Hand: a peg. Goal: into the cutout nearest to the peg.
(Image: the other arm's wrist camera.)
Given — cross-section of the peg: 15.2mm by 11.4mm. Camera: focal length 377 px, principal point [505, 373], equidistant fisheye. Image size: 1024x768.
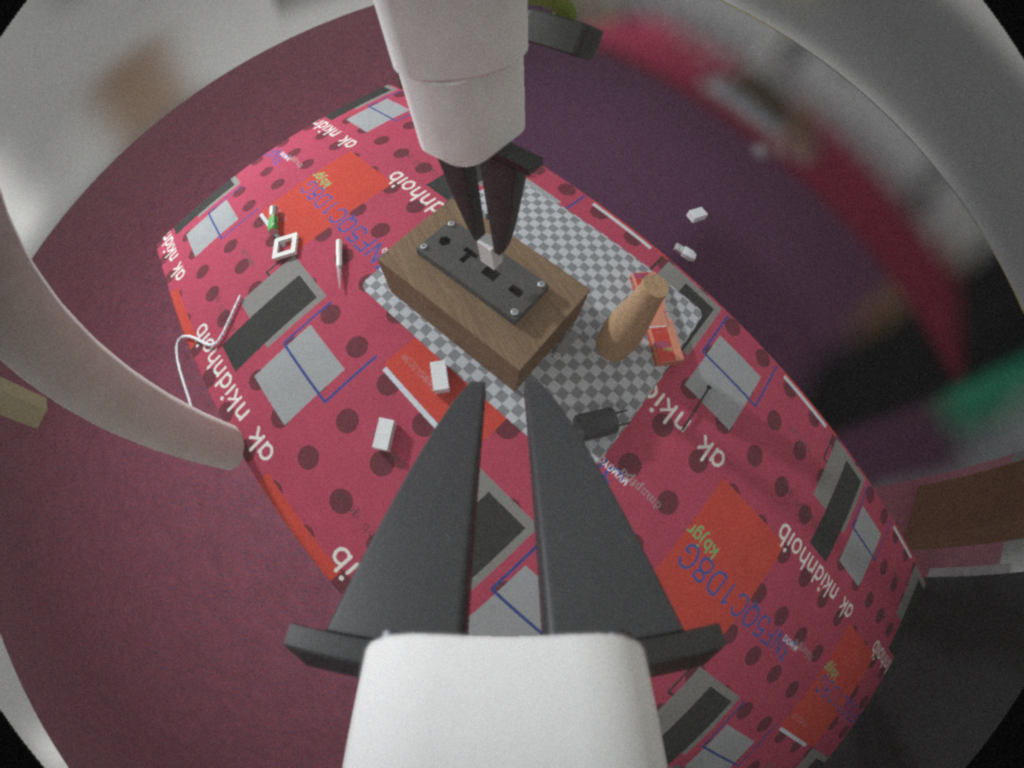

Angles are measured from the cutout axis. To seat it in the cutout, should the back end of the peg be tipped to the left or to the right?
right

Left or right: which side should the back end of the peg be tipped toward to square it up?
Right

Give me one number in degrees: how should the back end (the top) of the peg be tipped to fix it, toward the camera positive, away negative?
-4°

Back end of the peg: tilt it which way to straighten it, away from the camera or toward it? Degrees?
Away from the camera, 4°

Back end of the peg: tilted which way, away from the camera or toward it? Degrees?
Toward the camera, 4°

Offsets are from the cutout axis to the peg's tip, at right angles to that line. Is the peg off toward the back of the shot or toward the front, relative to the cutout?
Toward the front

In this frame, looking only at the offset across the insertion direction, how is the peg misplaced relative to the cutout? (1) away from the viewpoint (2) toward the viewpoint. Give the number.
2
